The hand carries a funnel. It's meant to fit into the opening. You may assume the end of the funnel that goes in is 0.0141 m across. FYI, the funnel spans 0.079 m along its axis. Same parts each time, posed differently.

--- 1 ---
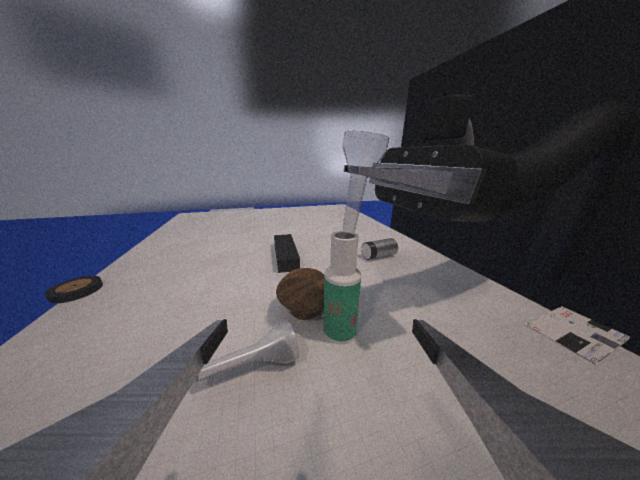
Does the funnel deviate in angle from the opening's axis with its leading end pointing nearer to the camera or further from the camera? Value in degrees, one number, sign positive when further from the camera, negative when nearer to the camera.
-3

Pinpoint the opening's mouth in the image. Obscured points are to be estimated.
[344, 235]

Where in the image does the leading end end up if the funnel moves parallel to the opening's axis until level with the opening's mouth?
[348, 234]

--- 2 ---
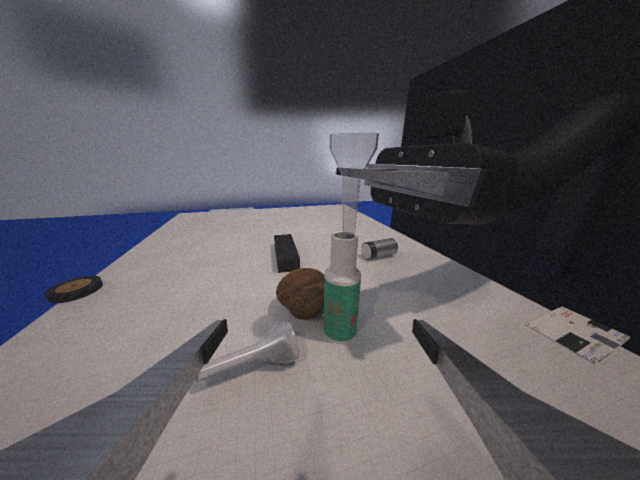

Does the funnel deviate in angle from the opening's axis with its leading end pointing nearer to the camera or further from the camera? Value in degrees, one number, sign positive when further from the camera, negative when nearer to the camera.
7

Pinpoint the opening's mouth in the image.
[344, 235]

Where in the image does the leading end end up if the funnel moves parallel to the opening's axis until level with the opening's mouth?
[348, 235]

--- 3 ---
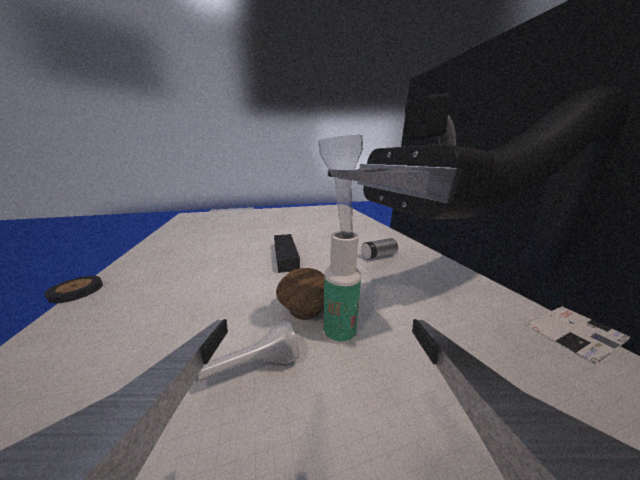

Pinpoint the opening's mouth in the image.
[344, 235]

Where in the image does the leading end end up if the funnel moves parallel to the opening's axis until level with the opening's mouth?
[346, 233]

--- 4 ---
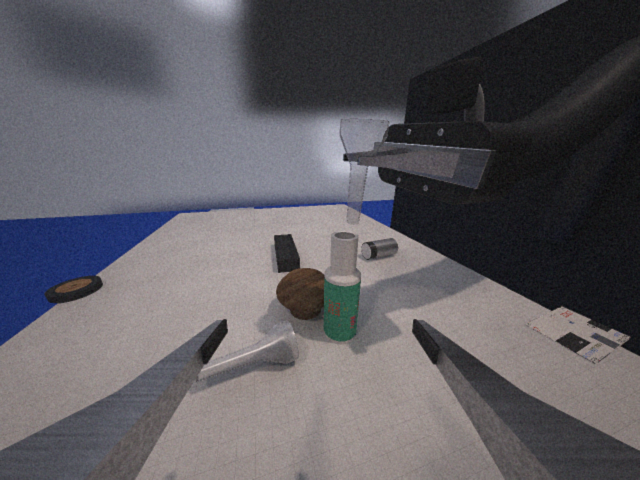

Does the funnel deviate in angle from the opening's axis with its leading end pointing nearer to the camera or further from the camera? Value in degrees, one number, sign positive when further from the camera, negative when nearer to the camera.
5

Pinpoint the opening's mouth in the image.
[344, 235]

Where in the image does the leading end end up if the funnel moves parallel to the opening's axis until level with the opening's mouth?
[351, 234]
